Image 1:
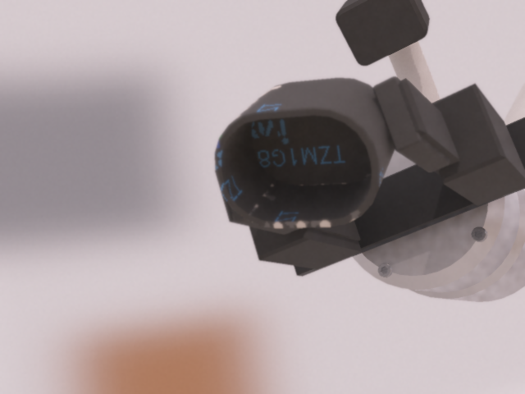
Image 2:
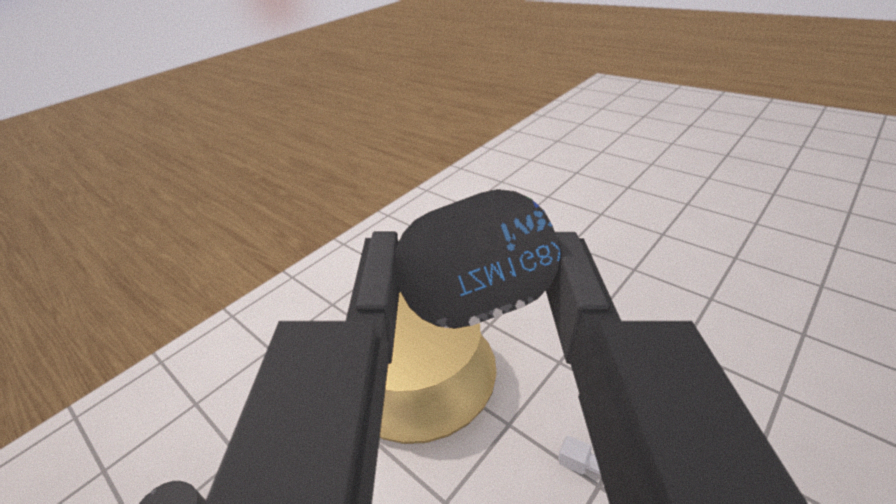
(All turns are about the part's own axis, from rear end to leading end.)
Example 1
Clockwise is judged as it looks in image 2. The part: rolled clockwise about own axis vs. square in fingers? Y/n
No

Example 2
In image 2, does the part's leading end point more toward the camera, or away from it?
Away

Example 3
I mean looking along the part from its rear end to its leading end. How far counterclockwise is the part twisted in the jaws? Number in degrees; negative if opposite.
+20.5
